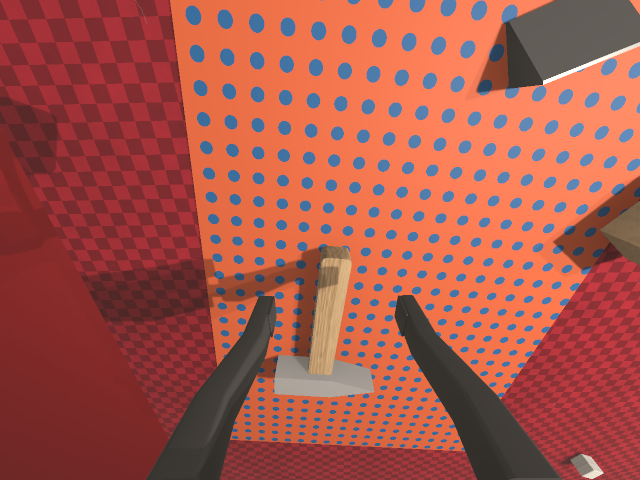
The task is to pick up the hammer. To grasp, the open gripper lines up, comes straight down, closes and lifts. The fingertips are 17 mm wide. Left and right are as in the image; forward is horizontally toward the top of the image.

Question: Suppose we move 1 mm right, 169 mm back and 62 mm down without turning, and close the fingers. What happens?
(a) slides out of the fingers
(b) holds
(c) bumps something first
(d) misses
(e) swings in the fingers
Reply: c

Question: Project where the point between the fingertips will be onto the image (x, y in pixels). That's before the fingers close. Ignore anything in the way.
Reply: (329, 382)

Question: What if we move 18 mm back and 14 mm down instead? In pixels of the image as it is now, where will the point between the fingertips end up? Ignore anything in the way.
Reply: (334, 312)

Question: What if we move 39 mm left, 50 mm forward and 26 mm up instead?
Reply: (257, 261)

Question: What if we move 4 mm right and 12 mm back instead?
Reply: (341, 320)

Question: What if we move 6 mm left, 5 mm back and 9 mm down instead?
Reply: (326, 302)

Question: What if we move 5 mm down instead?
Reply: (335, 301)

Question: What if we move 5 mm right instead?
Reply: (343, 306)

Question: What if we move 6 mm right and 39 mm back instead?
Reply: (342, 348)

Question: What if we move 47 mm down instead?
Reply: (332, 266)
